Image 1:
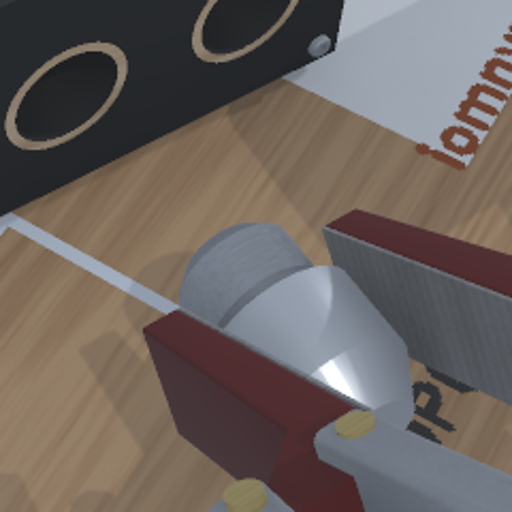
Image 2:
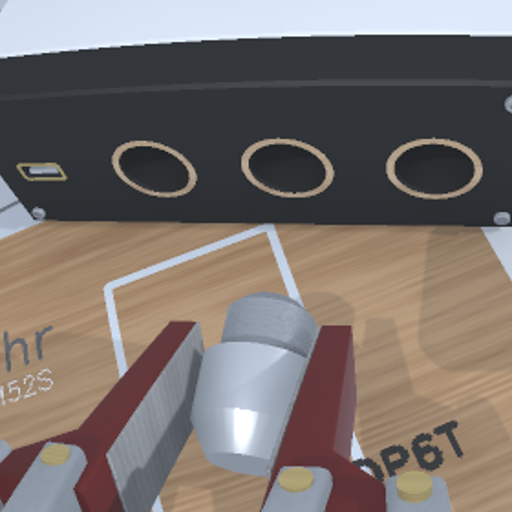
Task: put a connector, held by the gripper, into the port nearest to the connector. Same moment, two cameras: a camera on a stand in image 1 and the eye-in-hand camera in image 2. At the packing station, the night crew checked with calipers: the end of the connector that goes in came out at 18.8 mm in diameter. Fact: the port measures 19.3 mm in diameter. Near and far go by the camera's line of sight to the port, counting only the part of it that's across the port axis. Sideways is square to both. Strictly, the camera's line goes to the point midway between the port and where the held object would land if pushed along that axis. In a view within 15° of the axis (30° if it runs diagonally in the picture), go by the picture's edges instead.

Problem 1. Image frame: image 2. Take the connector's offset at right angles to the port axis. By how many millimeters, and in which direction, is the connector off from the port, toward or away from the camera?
2.5 mm toward the camera
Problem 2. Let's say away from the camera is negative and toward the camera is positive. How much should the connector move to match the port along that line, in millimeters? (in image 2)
-2.5 mm
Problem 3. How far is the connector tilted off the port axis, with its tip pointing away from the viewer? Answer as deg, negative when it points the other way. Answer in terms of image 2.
1
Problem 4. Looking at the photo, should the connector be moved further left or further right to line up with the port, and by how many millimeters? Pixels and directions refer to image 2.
Further left, 2.4 mm
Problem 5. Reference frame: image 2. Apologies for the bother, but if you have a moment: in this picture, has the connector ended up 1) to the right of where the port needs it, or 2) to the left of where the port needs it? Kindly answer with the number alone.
1
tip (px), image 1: (222, 255)
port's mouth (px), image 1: (67, 97)
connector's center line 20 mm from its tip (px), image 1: (303, 359)
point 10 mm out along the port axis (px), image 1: (100, 139)
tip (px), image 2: (273, 307)
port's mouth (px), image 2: (287, 169)
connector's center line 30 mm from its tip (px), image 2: (250, 444)
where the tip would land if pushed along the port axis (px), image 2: (298, 165)
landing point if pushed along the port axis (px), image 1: (83, 82)
